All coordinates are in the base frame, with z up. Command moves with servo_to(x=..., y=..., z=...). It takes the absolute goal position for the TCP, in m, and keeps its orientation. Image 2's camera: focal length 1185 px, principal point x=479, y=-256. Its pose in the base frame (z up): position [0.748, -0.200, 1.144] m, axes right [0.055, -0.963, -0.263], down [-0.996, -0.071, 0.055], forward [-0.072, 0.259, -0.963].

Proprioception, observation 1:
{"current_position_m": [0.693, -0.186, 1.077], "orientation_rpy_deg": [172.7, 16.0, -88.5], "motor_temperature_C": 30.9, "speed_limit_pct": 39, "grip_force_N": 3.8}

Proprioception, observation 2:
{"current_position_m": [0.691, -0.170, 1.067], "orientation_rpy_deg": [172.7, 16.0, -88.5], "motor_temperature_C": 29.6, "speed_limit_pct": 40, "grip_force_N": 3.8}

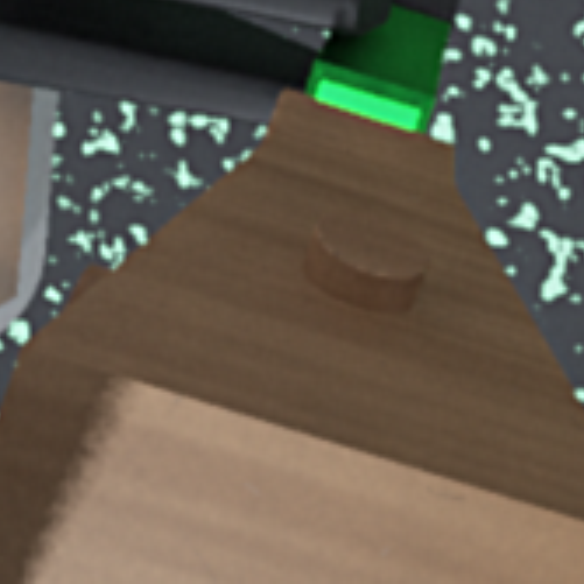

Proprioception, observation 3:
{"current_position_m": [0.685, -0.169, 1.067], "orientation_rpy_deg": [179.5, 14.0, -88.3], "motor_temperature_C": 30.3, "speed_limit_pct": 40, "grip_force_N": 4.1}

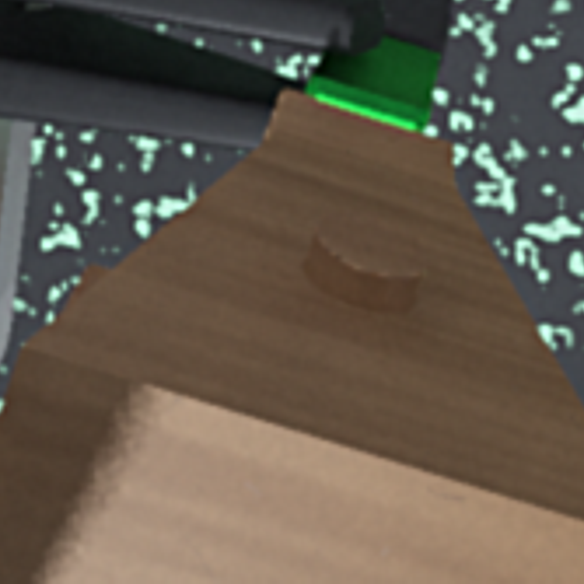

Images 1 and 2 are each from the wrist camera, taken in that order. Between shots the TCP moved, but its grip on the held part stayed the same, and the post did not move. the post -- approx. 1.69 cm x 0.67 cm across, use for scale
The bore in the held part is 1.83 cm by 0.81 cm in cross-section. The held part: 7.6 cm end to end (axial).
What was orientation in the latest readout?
[179.5, 14.0, -88.3]
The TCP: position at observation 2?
[0.691, -0.170, 1.067]
